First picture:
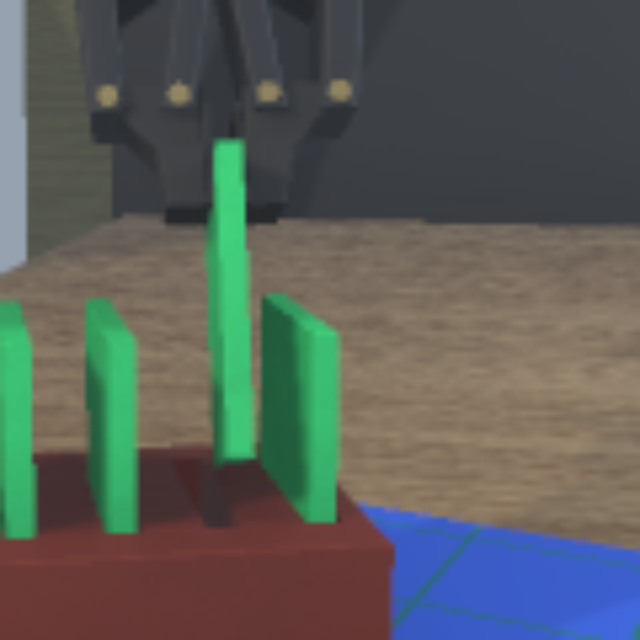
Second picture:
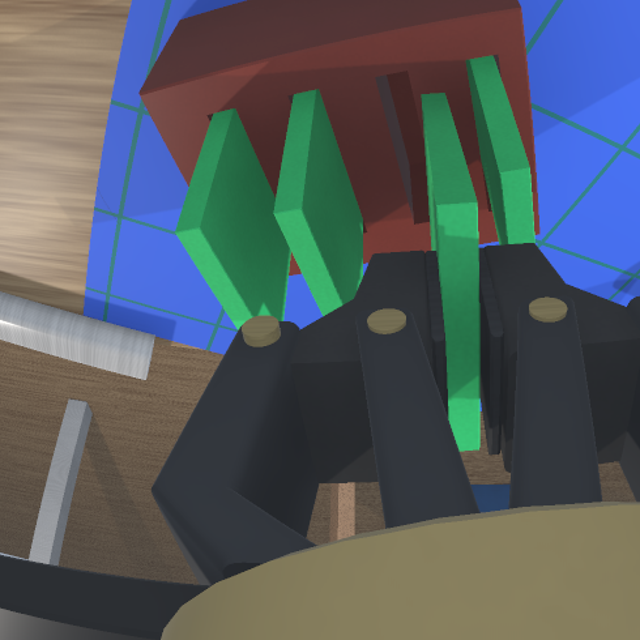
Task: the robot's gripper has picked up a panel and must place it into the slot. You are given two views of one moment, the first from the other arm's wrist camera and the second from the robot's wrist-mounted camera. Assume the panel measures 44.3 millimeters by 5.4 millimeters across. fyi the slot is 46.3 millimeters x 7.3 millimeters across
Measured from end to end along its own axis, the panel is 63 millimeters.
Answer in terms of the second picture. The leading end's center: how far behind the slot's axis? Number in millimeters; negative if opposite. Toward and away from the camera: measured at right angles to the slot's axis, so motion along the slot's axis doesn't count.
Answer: 4.0
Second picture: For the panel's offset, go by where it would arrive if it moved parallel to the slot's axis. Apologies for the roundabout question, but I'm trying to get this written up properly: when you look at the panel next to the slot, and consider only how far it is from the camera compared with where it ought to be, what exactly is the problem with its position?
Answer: It's too far from the camera
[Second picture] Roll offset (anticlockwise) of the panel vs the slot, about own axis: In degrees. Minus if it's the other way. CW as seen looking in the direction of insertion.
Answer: -7
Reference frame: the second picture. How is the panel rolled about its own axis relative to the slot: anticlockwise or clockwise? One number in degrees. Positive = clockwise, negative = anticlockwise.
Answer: 7
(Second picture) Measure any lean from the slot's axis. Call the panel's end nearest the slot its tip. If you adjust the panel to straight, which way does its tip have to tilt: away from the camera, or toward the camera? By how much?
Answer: Toward the camera, 19 degrees
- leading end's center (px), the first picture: (232,461)
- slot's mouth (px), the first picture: (203,490)
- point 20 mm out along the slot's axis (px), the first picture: (203,399)
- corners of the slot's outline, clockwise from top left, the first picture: (169,458), (200,457), (243,526), (206,528)
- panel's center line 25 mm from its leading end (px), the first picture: (228,343)
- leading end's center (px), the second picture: (438,185)
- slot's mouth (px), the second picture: (411,154)
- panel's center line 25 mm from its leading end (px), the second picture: (445,230)
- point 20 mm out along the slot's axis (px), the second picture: (416,211)
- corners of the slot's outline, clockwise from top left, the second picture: (374,77), (407,70), (441,219), (414,224)
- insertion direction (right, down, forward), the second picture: [-0.02, -0.71, 0.71]
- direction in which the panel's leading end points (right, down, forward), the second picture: [0.03, -0.44, 0.90]
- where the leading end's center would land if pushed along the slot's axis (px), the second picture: (436,165)
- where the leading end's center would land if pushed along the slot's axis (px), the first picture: (232,496)
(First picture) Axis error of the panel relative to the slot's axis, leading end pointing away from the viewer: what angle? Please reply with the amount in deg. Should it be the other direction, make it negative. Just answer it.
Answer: -19
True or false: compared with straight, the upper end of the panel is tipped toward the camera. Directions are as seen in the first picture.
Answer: False
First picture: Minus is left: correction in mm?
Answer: -6.1 mm
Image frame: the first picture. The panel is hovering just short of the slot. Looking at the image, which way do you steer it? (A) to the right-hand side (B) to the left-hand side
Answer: B
